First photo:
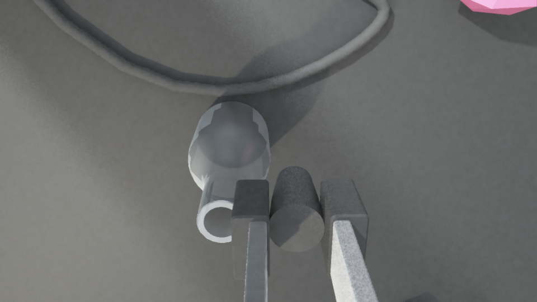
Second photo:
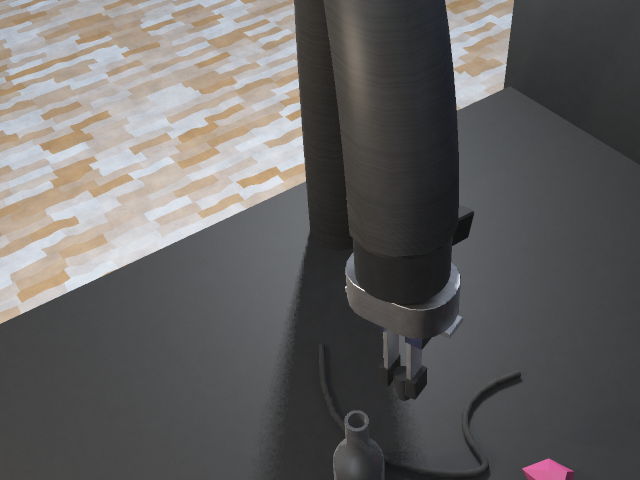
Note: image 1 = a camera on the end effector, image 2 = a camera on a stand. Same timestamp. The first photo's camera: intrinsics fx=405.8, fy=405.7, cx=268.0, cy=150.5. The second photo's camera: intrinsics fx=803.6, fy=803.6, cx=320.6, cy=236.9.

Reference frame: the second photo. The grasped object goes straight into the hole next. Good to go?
No. Swing the grasped object's tail end 4° right and 2° towards the camera, pivoting on its tip. Move the grasped object 39.2 mm left and 10.3 mm towards the camera. Then guide it straight in.
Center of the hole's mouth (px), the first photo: (221, 222)
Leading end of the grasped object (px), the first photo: (294, 182)
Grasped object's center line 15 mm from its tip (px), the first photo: (295, 205)
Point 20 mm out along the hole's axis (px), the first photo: (217, 252)
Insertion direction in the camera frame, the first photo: [-0.04, -0.40, 0.92]
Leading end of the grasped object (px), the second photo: (404, 394)
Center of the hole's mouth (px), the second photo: (356, 420)
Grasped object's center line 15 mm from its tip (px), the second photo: (403, 383)
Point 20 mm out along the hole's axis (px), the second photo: (356, 406)
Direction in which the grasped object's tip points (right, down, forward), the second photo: [0.11, 0.75, 0.65]
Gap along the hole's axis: 22.2 mm
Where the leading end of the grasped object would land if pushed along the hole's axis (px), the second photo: (403, 410)
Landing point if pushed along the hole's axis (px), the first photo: (288, 155)
